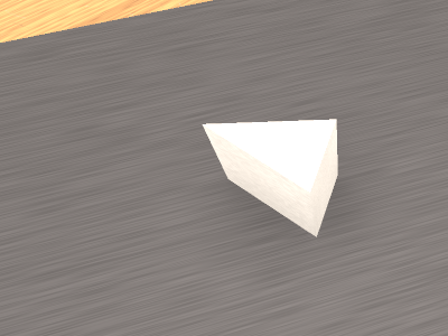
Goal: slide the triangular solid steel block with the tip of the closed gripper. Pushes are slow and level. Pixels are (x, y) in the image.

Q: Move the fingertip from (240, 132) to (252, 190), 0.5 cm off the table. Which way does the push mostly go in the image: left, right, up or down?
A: down

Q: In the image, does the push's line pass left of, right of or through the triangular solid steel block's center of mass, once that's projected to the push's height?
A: Left of it

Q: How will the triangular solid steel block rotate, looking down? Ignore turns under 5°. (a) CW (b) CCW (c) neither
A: b
